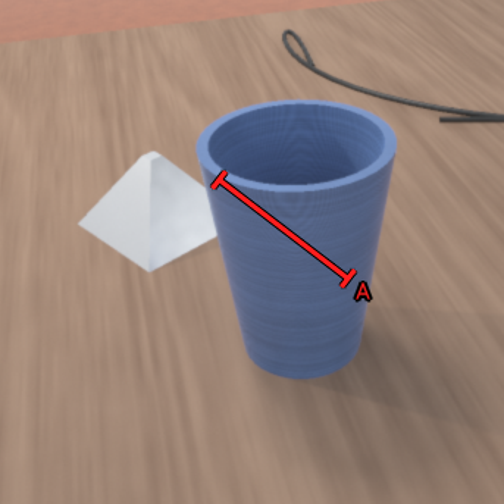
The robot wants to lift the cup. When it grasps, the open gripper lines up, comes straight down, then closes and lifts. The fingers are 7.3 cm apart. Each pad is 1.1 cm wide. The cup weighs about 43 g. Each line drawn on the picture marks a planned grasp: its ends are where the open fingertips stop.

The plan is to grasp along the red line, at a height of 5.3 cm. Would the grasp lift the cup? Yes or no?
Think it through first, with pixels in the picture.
Open fingertips: (219, 179) and (347, 278)
Way in: clear.
The fingers overlap it by 2.7 cm from their tips.
Width at the pads: 5.9 cm
Once gripped, the pads press on it about 10° from head-on.
Weight: about 43 g
Center of mass: (299, 251), 0.9 cm horizontally from the middle of where it's gripped
The pads can hold that.
Answer: Yes
